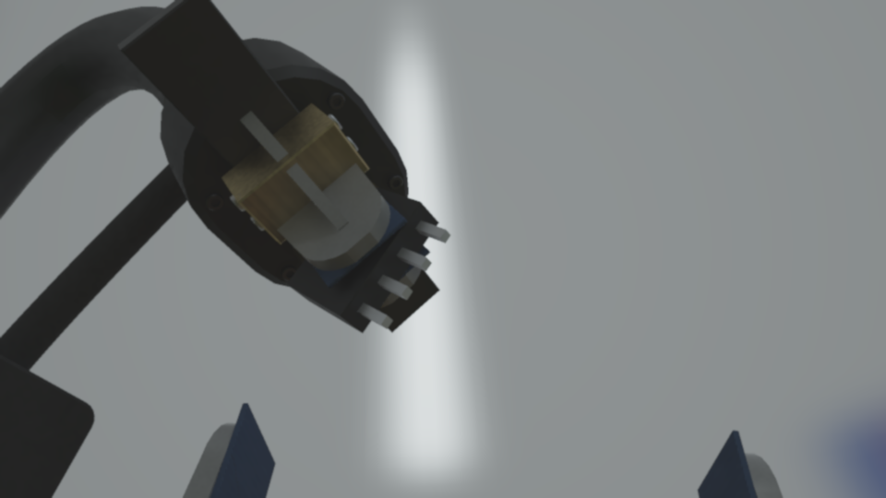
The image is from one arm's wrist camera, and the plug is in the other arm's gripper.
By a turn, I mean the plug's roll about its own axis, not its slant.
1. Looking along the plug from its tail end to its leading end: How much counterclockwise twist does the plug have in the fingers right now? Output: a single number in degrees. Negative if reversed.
-5

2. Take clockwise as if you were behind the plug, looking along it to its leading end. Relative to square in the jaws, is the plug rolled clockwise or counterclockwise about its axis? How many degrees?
Clockwise, 5°
